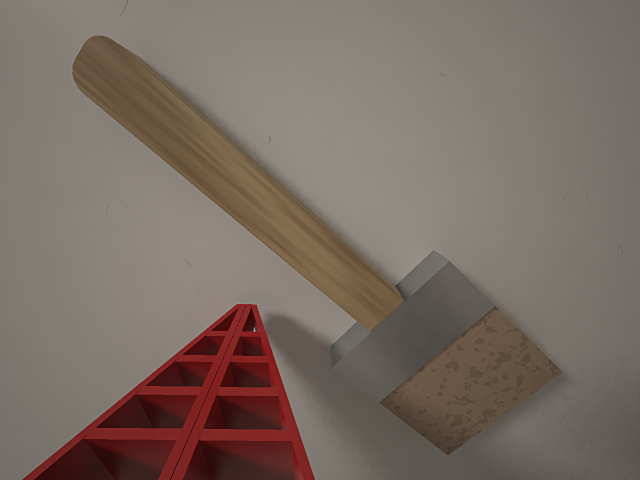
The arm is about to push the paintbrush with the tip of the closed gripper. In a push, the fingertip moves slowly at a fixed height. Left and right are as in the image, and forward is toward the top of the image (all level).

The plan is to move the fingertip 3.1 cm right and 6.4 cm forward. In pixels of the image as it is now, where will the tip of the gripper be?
(328, 142)

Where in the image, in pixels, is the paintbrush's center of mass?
(380, 305)

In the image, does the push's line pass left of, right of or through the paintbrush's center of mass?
Left of it

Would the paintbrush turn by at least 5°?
Yes

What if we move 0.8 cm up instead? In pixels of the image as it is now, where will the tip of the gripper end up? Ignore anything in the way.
(242, 326)
